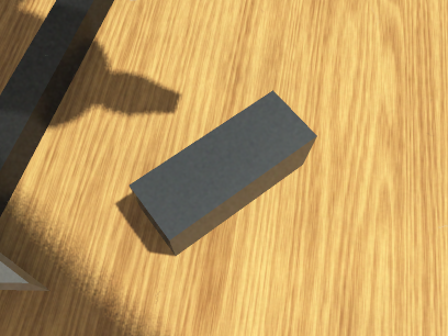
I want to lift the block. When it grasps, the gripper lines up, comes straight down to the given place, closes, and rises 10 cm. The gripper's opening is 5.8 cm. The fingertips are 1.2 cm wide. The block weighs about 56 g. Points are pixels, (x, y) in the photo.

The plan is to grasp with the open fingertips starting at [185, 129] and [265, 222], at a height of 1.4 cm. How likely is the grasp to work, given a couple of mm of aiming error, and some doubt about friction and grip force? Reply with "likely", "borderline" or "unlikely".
likely
